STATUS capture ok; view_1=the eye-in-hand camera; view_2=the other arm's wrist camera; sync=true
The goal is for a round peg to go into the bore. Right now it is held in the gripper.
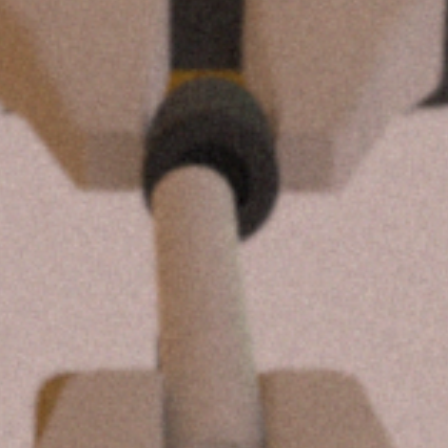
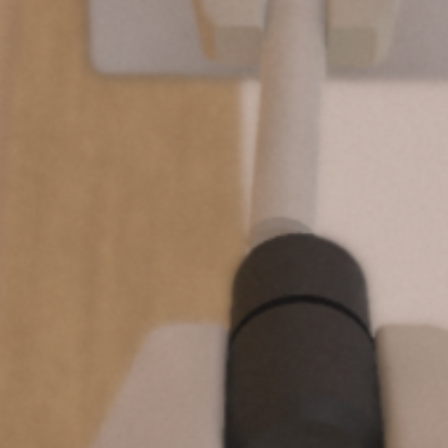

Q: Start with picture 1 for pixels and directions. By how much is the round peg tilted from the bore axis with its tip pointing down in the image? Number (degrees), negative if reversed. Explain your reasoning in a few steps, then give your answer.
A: Tip at (192, 201)
30 mm back along its center line: (213, 416)
If it were straight, that would be at (189, 295)
The difference has a component of 126.5 px down in the image
At about 16.06 px/mm, that's 126.5 / 16.06 = 7.9 mm
Its back end leans asin(7.9 / 30) = 15° that way, so its tip points up in the image
Answer: -15
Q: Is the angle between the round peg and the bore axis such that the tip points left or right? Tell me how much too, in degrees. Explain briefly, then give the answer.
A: Tip at (192, 201)
30 mm back along its center line: (213, 416)
If it were straight, that would be at (189, 295)
The difference has a component of 24.1 px right
At about 16.53 px/mm, that's 24.1 / 16.53 = 1.5 mm
Its back end leans asin(1.5 / 30) = 3° that way, so its tip points left
Answer: left, 3°
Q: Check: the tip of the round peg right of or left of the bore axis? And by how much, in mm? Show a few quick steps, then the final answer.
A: Tip at (192, 201), bore at (210, 182)
Gap along the axis ≈ 6.9 mm
Pushed straight in, it lands at (192, 184)
Its miss has a component of 18.1 px left
Scale that way ≈ 12.65 px/mm
Offset = 18.1 / 12.65 = 1.4 mm
Answer: left, 1.4 mm
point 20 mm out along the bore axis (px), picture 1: (211, 234)
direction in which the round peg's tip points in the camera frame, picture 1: [-0.04, -0.56, 0.83]
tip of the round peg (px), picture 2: (281, 248)
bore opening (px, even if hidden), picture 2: (299, 291)
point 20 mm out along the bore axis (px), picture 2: (296, 182)
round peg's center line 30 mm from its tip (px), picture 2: (295, 35)
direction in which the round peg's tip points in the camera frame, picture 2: [-0.05, 0.75, -0.66]
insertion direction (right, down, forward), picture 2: [0.00, 0.55, -0.84]
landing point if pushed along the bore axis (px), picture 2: (281, 289)
